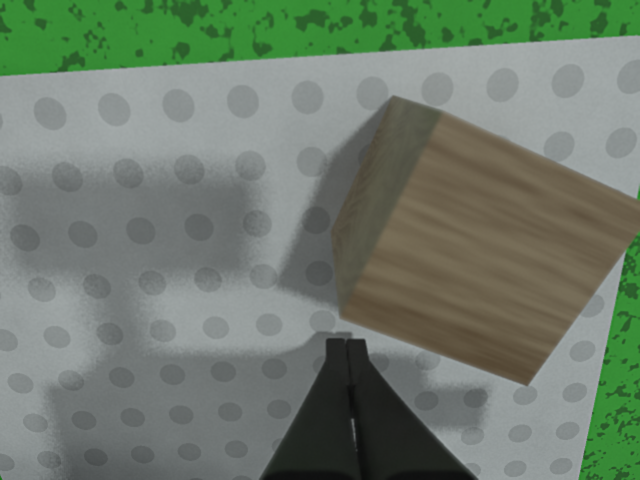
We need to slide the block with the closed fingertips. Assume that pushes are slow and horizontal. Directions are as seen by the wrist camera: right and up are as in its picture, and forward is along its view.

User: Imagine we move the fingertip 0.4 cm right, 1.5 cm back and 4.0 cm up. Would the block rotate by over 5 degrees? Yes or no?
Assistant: Yes
